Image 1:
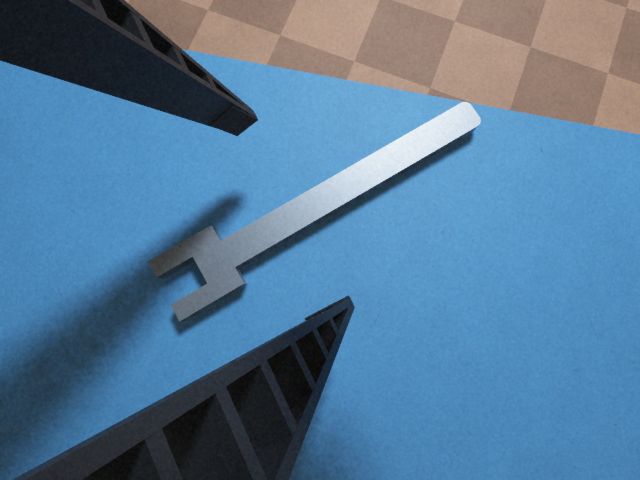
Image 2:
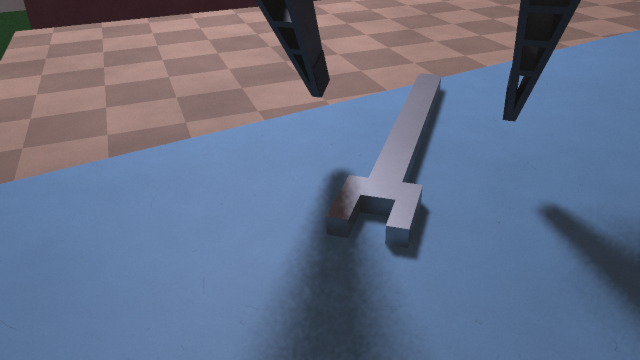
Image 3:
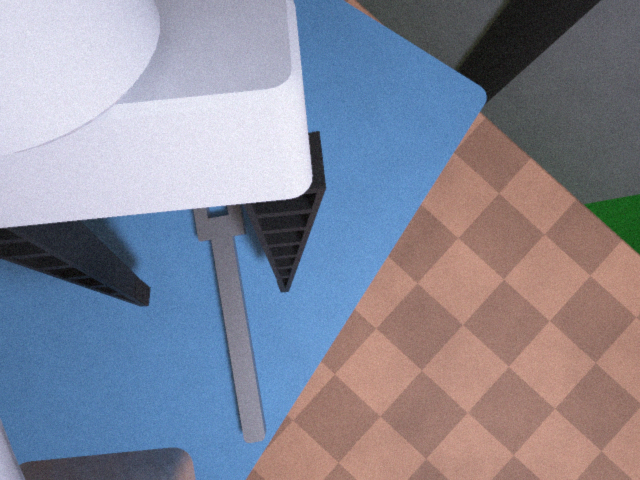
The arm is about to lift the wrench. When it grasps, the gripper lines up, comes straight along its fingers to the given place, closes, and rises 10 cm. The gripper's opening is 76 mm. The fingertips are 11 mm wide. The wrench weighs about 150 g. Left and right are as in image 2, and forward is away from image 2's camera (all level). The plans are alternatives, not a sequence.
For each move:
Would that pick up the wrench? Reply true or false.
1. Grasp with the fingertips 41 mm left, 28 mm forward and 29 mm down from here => false
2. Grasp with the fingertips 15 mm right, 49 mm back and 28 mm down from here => false
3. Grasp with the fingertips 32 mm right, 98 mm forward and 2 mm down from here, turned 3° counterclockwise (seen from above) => false
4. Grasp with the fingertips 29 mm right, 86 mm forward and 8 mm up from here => false
